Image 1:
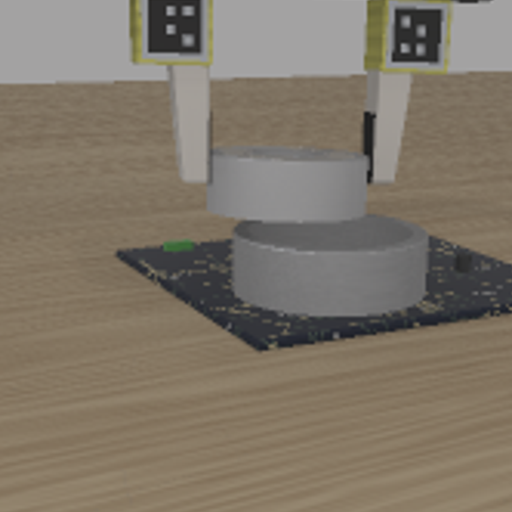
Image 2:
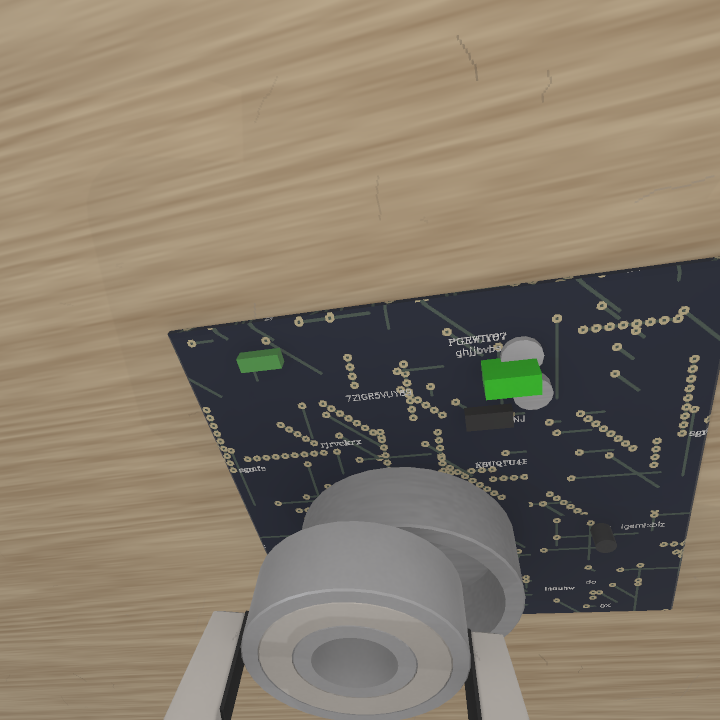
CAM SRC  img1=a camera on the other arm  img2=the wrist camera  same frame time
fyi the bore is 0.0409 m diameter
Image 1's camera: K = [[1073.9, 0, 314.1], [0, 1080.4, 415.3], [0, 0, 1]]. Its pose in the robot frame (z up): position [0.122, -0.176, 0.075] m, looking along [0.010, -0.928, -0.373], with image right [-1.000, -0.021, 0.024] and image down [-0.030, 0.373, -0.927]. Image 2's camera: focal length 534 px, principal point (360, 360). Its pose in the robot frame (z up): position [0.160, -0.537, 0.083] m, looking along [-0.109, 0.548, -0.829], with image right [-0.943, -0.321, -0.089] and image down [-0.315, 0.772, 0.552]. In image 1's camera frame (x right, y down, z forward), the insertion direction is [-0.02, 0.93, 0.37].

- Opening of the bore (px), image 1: (330, 230)
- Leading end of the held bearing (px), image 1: (285, 210)
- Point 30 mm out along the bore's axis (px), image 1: (334, 104)
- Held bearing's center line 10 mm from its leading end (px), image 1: (287, 169)
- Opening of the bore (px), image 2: (405, 602)
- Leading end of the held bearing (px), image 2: (359, 593)
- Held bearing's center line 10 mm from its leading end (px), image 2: (355, 642)
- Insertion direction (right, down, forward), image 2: [0.09, -0.55, 0.83]
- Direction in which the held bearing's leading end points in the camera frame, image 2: [0.06, -0.51, 0.86]
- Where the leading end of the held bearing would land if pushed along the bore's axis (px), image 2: (360, 576)
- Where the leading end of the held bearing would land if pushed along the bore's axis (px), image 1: (285, 225)
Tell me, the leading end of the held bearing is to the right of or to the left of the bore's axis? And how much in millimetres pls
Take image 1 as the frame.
11.2 mm left
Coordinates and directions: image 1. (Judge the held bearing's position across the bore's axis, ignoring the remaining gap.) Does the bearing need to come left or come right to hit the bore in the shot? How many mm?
Right, 11.2 mm
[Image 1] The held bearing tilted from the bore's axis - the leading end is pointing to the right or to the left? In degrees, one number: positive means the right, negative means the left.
-1
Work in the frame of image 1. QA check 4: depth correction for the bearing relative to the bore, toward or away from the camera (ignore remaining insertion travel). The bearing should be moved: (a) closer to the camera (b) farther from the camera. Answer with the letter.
a
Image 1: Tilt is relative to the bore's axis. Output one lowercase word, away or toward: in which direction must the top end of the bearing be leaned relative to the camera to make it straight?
toward
